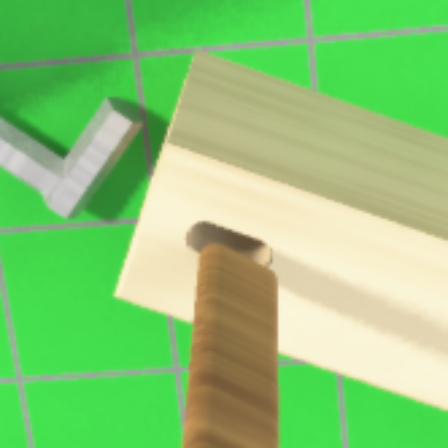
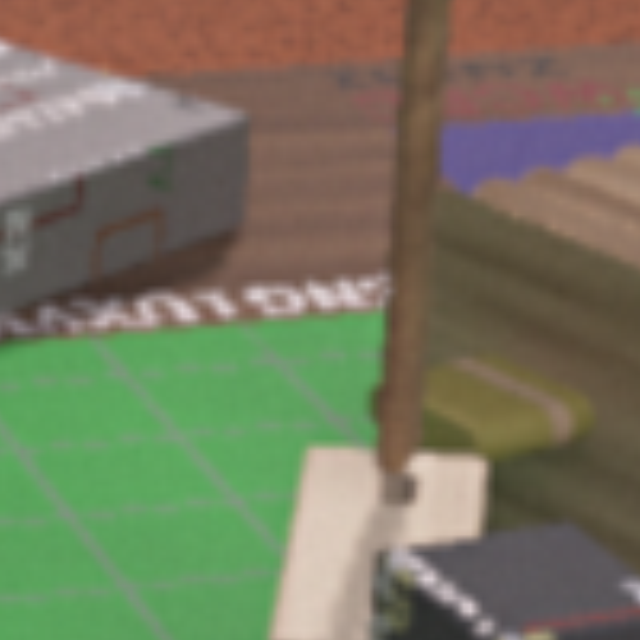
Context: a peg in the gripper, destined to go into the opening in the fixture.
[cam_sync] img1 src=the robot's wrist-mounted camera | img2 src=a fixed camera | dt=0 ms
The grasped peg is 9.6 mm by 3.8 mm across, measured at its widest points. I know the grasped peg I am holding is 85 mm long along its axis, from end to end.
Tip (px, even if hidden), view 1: [238, 268]
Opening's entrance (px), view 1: [229, 247]
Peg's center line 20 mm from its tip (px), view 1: [235, 347]
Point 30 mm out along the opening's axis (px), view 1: [207, 361]
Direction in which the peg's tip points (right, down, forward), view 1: [0.03, -0.48, 0.88]
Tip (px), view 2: [397, 458]
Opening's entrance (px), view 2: [398, 488]
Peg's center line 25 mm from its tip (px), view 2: [411, 248]
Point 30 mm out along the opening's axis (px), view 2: [416, 232]
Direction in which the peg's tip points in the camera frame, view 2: [0.00, 0.90, 0.43]
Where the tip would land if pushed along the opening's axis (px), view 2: [394, 493]
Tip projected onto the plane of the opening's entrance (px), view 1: [241, 254]

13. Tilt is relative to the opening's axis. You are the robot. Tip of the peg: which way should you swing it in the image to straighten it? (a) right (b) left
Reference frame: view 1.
a

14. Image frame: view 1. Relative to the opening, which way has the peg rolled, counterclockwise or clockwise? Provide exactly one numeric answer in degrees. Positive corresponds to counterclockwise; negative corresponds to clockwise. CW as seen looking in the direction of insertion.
-10

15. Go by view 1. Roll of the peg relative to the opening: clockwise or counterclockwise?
Clockwise
